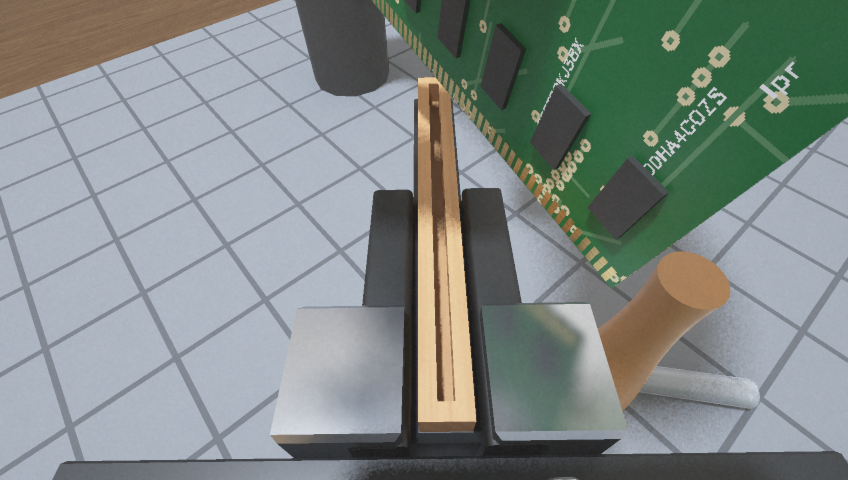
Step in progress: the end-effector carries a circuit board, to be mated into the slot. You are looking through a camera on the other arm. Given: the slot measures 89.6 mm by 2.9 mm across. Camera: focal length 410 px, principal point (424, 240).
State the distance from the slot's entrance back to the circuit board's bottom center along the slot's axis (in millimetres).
19 mm
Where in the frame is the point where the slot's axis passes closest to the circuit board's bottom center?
(438, 129)
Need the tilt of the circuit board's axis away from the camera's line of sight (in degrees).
46.1 degrees
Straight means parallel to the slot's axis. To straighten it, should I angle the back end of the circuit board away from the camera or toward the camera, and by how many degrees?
Away from the camera, 9.3 degrees
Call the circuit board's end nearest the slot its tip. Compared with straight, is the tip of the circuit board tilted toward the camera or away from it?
The tip is tilted 9.3° away from the camera.
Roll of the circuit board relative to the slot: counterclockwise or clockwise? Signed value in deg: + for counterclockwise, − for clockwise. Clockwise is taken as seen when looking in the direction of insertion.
31.2
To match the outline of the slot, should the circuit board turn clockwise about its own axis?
yes
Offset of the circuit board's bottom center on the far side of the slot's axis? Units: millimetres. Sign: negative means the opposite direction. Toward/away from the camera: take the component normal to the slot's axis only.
7
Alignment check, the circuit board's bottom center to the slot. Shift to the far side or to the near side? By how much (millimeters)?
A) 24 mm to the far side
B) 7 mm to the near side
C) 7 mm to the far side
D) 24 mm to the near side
B
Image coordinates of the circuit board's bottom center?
(463, 106)
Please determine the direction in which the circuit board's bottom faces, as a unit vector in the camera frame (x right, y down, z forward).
[-0.08, 0.46, 0.89]
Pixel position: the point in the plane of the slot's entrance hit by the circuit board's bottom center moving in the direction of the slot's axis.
(458, 174)
